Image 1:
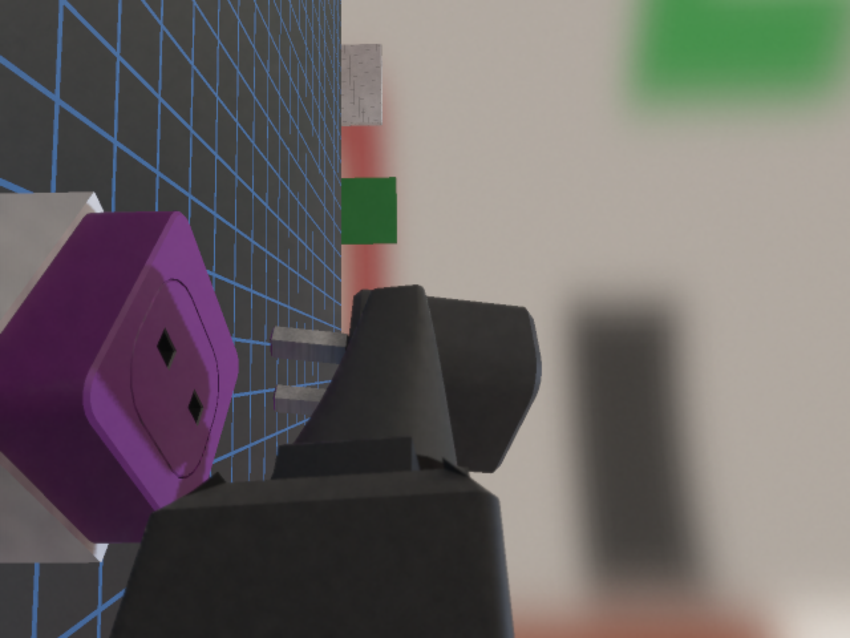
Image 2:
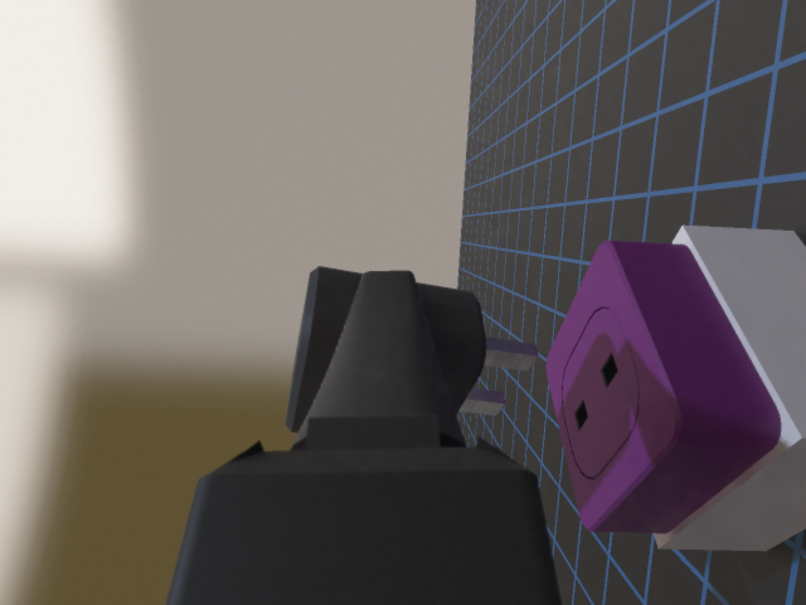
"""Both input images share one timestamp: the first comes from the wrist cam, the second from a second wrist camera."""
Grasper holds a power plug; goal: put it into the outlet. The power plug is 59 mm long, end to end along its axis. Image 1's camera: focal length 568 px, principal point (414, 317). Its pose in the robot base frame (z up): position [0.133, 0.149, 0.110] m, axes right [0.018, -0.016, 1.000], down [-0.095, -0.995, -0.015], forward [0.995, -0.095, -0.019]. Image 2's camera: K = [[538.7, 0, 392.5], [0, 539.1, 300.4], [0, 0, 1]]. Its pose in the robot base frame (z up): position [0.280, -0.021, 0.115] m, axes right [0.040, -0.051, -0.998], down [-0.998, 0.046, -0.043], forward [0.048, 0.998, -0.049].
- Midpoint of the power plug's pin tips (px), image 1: (273, 371)
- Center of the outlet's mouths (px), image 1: (182, 380)
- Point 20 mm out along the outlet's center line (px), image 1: (266, 378)
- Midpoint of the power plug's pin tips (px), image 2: (516, 382)
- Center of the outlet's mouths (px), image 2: (594, 394)
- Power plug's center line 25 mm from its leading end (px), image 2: (427, 369)
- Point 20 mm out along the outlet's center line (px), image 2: (521, 391)
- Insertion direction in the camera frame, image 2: [1.00, 0.04, 0.05]
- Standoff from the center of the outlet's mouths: 21 mm
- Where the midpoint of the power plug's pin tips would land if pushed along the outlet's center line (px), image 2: (592, 385)
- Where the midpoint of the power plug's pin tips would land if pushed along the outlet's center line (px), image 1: (186, 372)
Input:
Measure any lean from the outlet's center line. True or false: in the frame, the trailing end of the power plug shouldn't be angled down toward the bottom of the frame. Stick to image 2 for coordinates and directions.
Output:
False
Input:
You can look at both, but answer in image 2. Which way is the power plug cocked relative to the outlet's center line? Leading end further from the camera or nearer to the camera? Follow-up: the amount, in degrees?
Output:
Further, 8°
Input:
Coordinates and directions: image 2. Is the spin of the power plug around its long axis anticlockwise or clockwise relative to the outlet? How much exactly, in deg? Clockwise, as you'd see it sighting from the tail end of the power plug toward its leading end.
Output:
Anticlockwise, 1°
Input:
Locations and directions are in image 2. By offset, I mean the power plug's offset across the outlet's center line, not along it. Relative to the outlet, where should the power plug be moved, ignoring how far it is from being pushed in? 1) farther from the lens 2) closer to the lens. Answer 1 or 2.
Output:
2
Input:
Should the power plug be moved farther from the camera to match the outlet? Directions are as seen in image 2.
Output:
No
